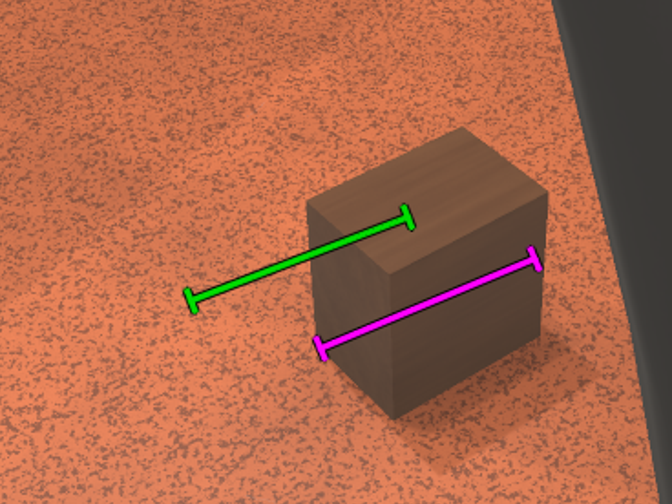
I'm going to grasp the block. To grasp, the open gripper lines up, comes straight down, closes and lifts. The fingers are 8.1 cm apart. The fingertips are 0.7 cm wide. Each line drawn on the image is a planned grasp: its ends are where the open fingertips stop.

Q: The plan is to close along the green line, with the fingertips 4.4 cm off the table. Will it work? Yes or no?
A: No
